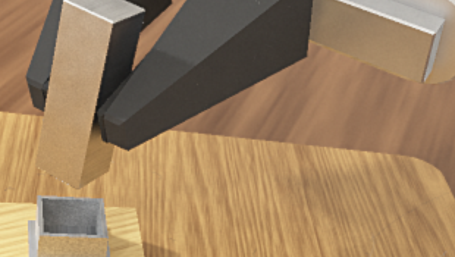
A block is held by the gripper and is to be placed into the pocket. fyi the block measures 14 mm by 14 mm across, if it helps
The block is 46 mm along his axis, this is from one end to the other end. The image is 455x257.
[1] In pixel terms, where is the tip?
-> [72, 169]
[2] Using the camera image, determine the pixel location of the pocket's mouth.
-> [72, 216]
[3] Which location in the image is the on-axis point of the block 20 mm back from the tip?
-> [85, 102]
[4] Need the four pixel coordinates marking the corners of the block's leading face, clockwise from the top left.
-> [34, 167], [66, 150], [108, 172], [78, 191]
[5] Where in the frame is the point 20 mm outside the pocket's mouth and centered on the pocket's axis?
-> [78, 152]
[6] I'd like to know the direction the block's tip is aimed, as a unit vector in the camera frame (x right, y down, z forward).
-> [-0.20, 0.78, 0.59]
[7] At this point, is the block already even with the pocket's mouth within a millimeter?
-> No
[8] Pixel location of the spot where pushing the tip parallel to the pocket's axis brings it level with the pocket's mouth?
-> [68, 209]
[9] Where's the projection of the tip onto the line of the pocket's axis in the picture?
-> [76, 177]
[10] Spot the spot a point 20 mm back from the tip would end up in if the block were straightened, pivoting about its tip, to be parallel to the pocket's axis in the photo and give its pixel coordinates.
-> [78, 102]
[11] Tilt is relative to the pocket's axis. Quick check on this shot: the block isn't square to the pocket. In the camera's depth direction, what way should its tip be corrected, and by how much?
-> Away from the camera, 2°
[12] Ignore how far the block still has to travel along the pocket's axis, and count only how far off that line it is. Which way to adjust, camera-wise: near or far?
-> Near.
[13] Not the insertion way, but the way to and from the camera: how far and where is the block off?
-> 3.2 mm too far from the camera
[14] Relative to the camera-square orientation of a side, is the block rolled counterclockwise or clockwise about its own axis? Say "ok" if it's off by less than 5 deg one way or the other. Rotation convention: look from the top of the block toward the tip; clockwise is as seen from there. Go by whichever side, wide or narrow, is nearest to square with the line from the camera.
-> Clockwise
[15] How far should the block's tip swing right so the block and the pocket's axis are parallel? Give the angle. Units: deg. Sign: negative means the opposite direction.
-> 5
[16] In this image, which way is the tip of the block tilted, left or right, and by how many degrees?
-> Left, 5 degrees
